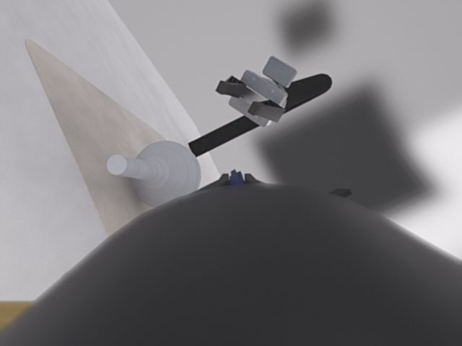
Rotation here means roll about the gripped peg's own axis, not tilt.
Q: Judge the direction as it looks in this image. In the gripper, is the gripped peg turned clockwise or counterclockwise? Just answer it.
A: Counterclockwise
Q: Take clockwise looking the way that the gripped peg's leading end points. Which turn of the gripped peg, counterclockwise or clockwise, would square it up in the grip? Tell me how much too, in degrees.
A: Clockwise, 27 deg
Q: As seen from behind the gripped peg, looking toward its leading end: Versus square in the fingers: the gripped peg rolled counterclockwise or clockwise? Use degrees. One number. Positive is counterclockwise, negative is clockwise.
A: 27
